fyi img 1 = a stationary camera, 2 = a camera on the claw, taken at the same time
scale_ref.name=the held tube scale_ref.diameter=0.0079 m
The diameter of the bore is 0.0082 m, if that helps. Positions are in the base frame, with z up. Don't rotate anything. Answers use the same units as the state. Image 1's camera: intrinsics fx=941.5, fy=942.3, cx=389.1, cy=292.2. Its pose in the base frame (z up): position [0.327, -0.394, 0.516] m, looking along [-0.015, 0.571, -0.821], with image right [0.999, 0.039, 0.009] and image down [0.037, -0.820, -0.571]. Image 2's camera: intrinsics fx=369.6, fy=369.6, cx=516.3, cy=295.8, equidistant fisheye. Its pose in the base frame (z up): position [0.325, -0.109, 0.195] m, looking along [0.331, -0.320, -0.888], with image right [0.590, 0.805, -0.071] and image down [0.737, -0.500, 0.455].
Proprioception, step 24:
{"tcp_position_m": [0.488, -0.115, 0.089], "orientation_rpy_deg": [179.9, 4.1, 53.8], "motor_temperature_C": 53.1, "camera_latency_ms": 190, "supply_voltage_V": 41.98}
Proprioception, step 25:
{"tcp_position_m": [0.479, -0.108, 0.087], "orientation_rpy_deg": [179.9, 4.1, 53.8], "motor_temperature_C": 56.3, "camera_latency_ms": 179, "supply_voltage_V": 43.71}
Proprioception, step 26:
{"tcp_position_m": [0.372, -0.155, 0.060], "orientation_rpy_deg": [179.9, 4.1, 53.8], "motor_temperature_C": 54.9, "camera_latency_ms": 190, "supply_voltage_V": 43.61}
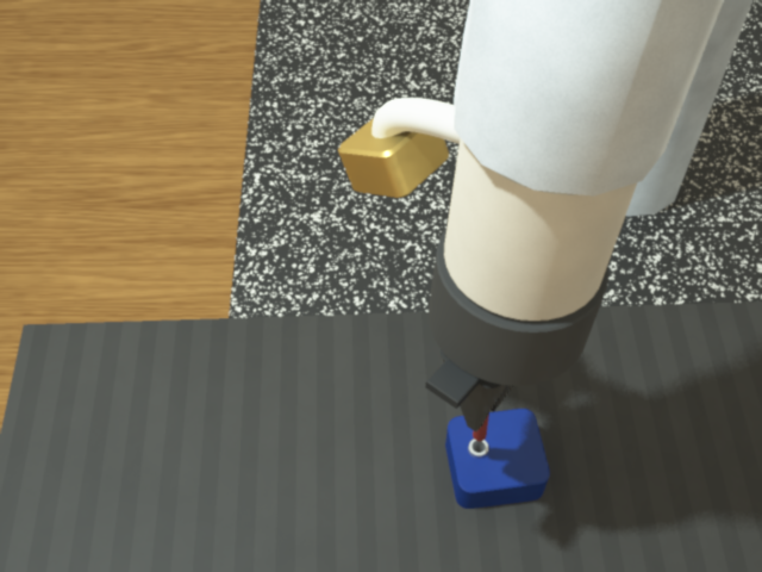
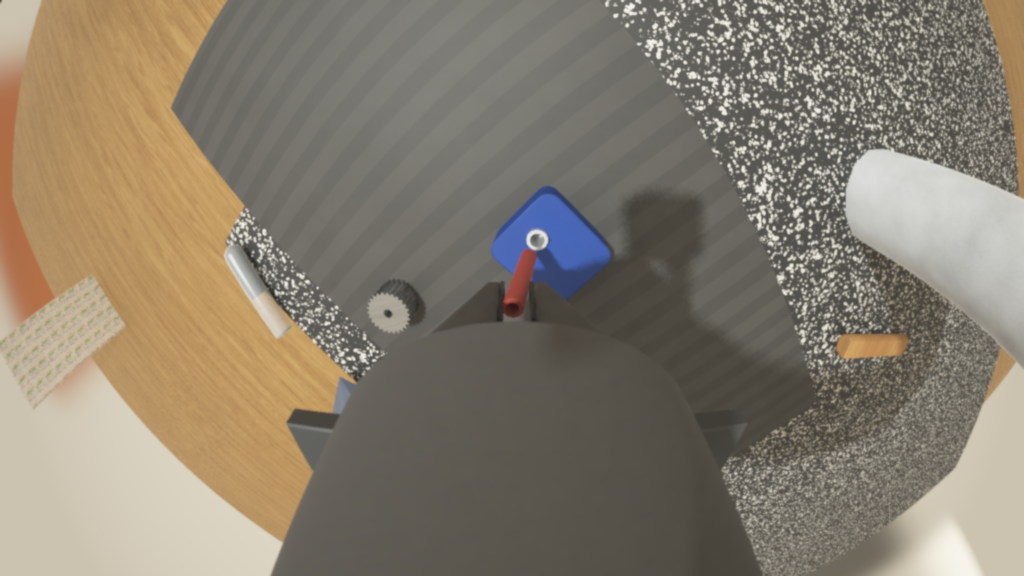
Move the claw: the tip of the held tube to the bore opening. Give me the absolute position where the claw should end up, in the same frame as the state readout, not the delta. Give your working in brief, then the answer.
Now at [0.372, -0.155, 0.060]
Move by [0.001, 0.003, -0.022]
x: 0.372 + 0.001 = 0.373
y: -0.155 + 0.003 = -0.152
z: 0.060 - 0.022 = 0.038
Final answer: [0.373, -0.152, 0.038]
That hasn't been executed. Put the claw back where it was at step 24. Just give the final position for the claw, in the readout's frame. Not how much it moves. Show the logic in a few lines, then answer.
Now at [0.372, -0.155, 0.060]
Move by [0.116, 0.040, 0.029]
x: 0.372 + 0.116 = 0.488
y: -0.155 + 0.040 = -0.115
z: 0.060 + 0.029 = 0.089
Final answer: [0.488, -0.115, 0.089]
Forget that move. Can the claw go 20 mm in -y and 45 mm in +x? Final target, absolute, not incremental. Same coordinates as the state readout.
[0.417, -0.175, 0.060]
